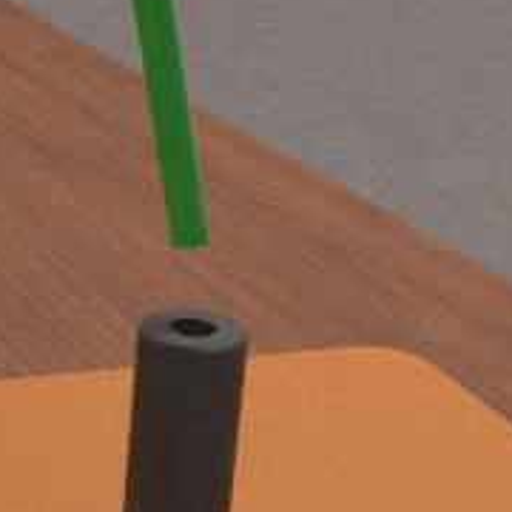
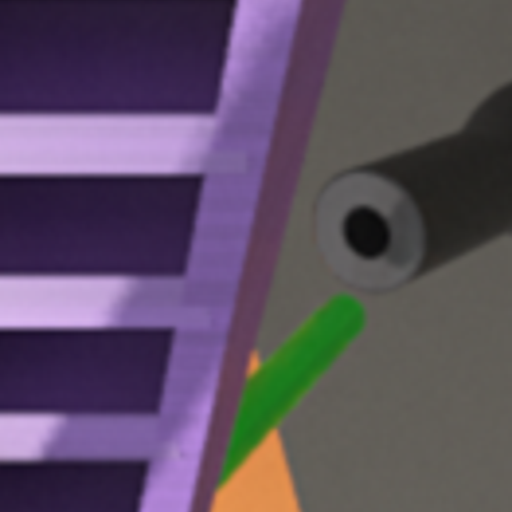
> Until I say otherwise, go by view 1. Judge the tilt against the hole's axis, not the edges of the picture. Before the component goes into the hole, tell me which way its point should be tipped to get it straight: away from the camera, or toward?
Toward

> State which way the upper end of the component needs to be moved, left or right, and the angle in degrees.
Right, 13 degrees

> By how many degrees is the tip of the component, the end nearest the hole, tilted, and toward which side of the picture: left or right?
13° to the right

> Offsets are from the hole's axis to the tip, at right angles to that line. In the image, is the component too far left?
Yes

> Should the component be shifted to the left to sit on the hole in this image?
No

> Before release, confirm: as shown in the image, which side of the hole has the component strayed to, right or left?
Left

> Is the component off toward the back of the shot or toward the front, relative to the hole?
Toward the back

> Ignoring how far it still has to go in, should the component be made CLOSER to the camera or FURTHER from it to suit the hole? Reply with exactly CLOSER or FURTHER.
CLOSER
